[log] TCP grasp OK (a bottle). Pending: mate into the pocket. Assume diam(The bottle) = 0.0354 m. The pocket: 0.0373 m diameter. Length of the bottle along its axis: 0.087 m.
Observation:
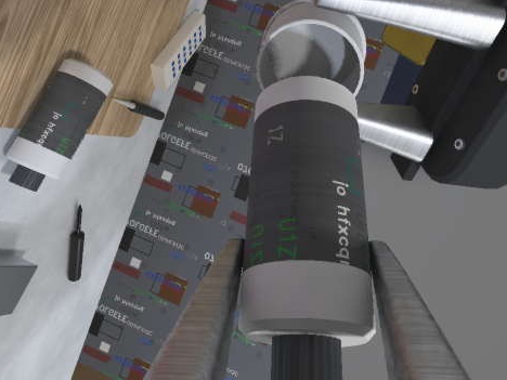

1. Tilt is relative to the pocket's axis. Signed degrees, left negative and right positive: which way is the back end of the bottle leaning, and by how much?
+8.0°
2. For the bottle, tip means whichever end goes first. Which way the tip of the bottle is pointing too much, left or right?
It points too much to the left.
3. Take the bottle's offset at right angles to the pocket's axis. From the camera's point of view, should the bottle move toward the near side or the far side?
Toward the near side.
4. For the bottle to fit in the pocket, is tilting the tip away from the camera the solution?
Yes
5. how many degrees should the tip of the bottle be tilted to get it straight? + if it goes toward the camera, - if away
-23.5°
